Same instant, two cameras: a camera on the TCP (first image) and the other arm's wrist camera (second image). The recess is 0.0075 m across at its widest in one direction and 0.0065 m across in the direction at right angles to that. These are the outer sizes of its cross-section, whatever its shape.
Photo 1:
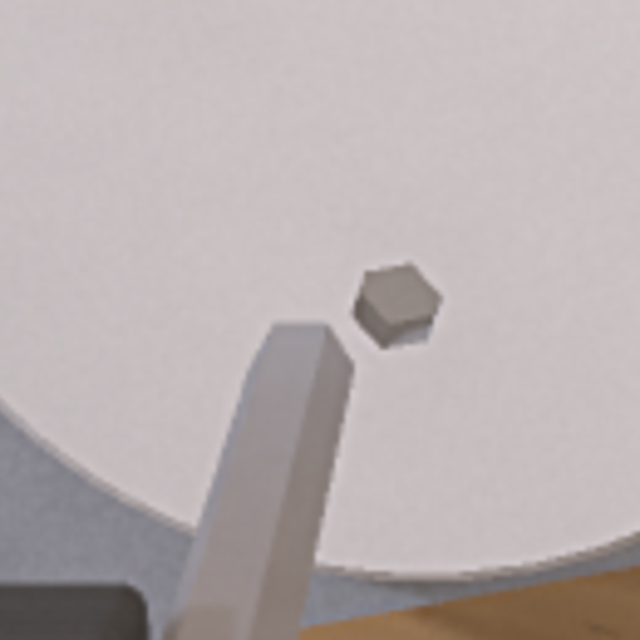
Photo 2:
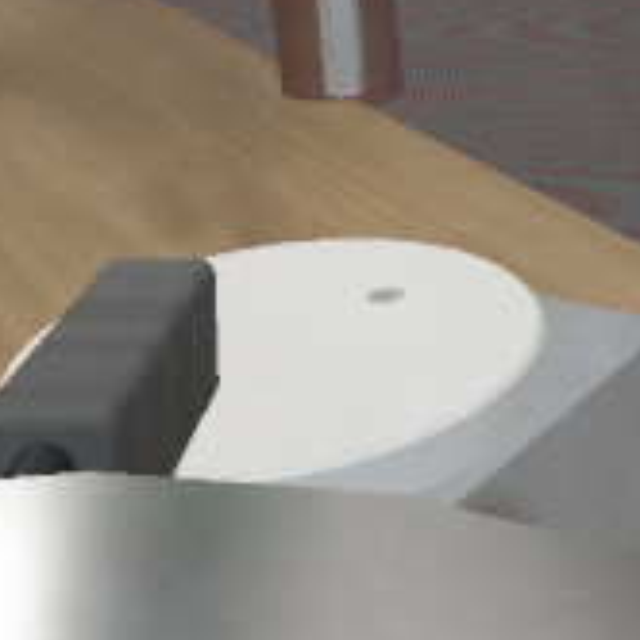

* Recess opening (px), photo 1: (396, 306)
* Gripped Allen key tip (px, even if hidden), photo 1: (302, 364)
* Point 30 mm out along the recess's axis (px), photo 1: (367, 411)
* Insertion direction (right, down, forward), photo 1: [-0.04, -0.19, 0.98]
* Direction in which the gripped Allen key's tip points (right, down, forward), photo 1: [-0.06, -0.24, 0.97]
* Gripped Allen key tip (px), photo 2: (346, 92)
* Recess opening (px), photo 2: (386, 295)
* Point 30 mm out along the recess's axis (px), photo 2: (368, 140)
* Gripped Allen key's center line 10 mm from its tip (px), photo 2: (341, 36)
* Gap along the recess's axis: 41 mm
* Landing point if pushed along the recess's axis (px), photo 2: (371, 311)
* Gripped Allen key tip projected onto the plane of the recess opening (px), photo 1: (354, 228)
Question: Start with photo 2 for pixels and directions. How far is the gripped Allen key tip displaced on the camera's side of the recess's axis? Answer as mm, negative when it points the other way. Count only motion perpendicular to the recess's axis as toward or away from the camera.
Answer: 6
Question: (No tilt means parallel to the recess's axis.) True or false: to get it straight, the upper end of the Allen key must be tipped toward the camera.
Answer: True
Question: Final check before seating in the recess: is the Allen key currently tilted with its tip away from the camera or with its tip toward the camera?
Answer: It is tilted with its tip 2° toward the camera.
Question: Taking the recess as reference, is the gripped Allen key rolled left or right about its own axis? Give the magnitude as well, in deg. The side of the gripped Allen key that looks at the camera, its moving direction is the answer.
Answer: 10 degrees left
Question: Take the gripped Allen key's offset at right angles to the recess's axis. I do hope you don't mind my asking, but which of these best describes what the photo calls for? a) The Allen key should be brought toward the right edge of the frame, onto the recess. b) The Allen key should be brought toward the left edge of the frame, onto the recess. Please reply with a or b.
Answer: a
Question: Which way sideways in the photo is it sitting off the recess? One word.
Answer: left
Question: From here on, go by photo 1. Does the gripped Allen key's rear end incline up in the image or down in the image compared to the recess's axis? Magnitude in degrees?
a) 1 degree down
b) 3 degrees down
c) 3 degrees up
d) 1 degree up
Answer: b
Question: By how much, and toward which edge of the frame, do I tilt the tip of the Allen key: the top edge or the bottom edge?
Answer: 3° toward the bottom edge
